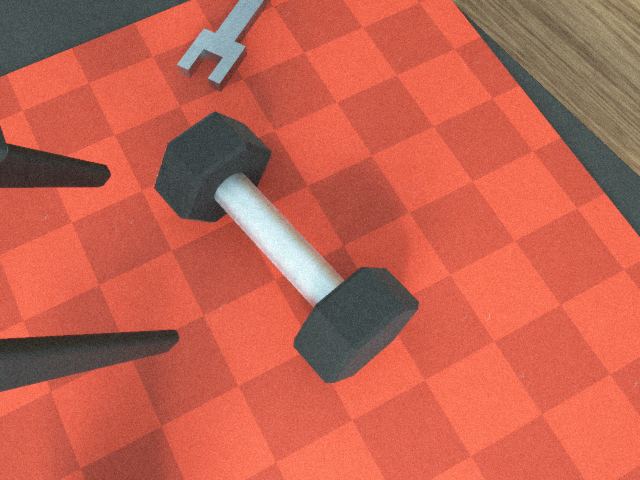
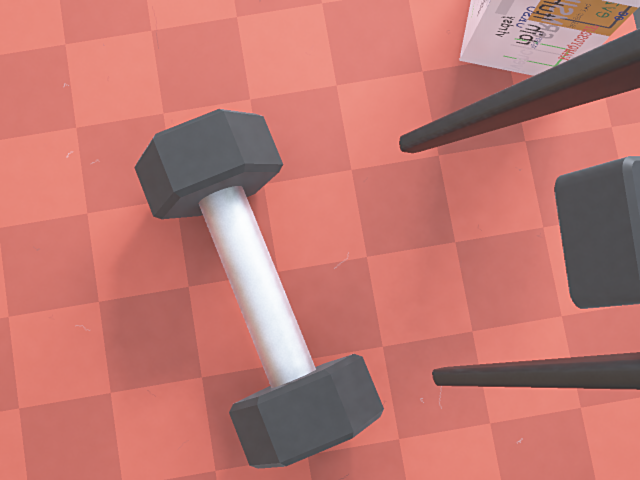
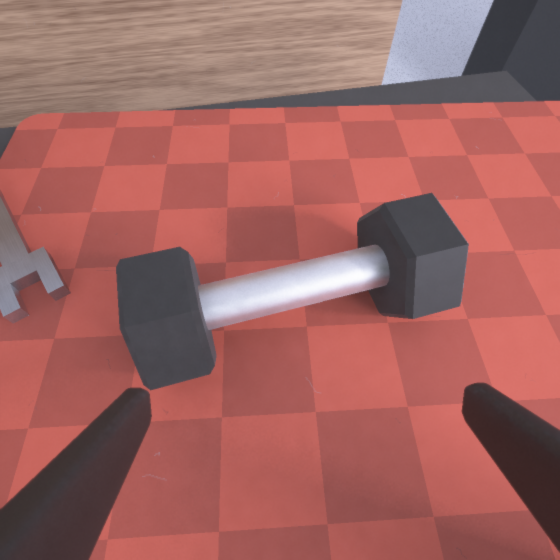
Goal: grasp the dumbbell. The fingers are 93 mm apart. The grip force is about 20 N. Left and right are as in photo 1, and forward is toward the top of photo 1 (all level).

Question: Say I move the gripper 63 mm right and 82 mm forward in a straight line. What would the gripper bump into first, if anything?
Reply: Nothing
